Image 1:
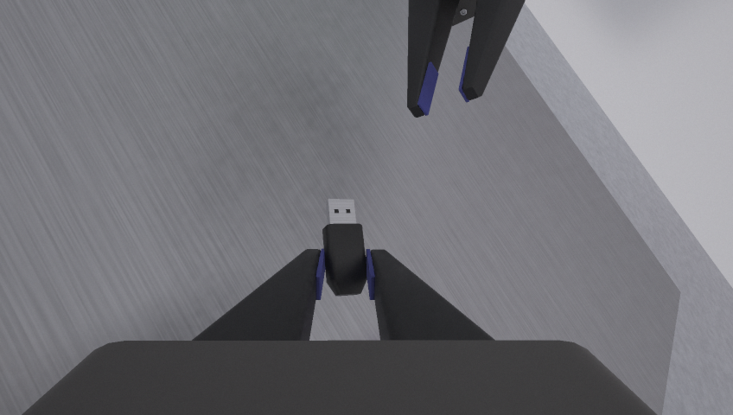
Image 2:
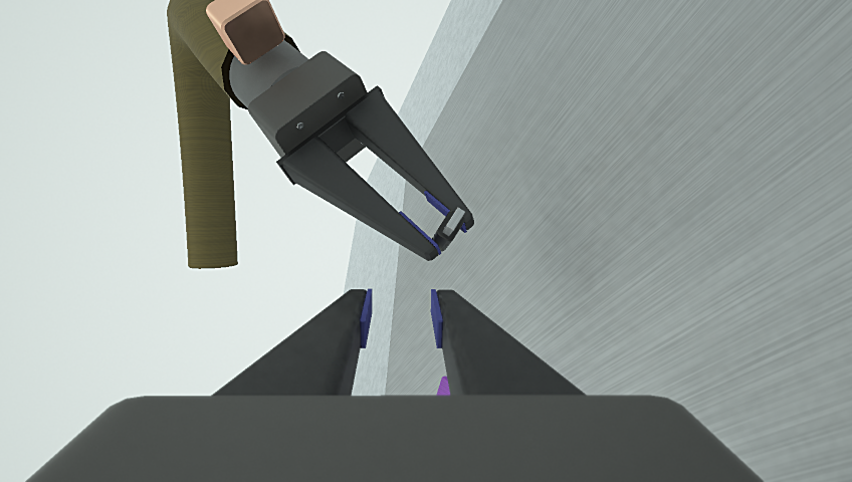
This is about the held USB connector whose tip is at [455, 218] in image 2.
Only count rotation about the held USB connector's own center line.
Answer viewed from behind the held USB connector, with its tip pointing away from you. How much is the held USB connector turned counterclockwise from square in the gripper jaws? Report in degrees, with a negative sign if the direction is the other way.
-17
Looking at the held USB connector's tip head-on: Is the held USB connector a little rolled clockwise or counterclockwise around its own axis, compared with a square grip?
counterclockwise
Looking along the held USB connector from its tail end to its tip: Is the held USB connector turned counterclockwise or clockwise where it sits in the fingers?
clockwise
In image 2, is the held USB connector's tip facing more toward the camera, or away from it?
toward
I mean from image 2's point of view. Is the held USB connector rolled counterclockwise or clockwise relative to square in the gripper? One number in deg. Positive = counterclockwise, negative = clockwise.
17
